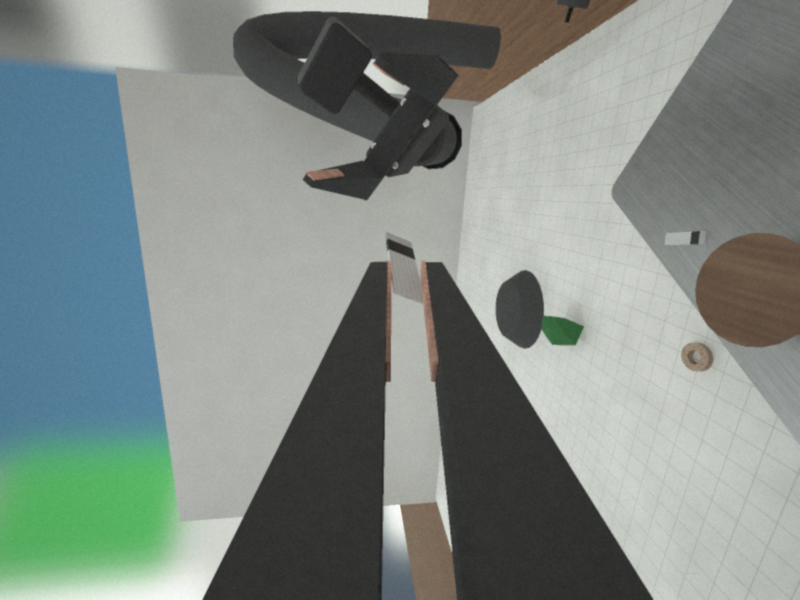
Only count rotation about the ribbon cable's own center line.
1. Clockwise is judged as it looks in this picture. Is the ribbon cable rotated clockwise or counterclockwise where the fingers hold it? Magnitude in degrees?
26° clockwise
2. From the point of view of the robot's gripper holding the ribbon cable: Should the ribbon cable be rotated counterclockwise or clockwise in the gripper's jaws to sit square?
counterclockwise
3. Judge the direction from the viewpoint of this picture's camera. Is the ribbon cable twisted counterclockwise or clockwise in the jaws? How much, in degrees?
26° clockwise
